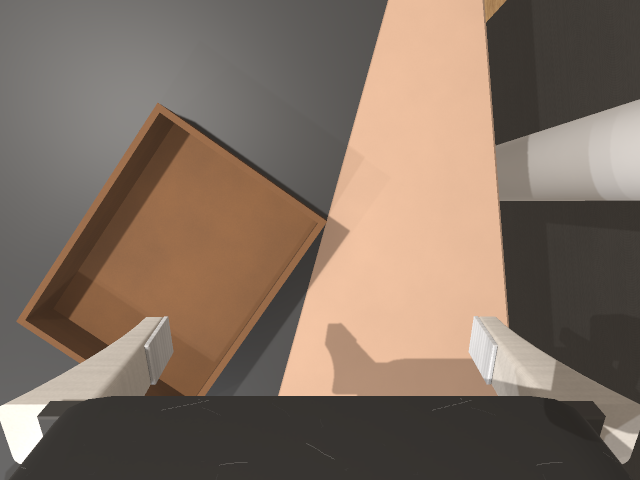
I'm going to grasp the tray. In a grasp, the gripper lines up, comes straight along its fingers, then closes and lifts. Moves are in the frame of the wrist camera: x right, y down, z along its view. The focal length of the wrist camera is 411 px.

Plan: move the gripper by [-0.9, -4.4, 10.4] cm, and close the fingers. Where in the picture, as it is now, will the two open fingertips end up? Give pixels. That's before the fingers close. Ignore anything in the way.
[216, 224] and [393, 224]

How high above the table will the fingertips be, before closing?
2.0 cm

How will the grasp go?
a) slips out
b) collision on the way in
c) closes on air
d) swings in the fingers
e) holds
e
